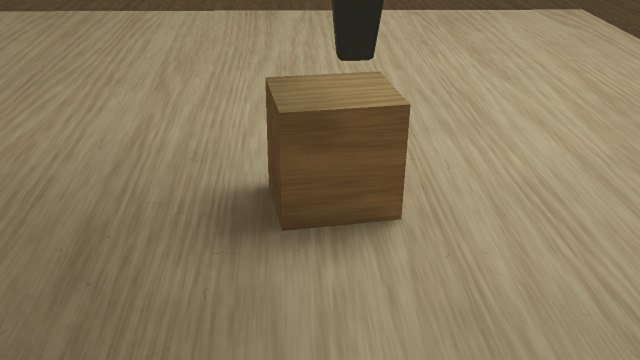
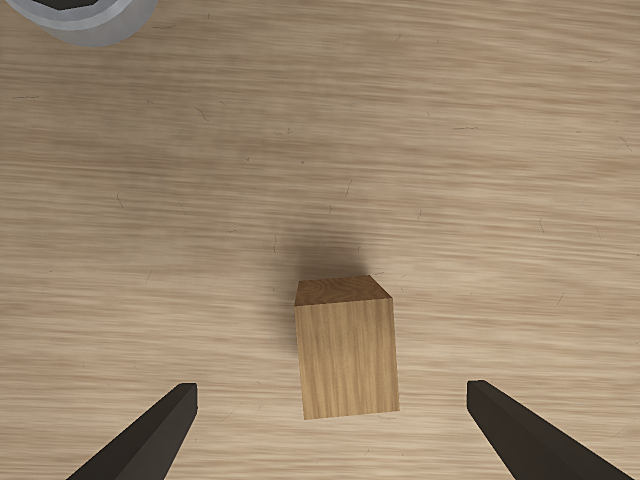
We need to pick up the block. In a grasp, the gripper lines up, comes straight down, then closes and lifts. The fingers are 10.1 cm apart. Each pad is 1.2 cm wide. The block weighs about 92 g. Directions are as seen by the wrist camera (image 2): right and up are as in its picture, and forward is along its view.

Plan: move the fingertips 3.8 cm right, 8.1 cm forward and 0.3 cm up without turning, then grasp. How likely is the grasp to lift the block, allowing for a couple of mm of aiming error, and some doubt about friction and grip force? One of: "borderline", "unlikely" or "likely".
unlikely
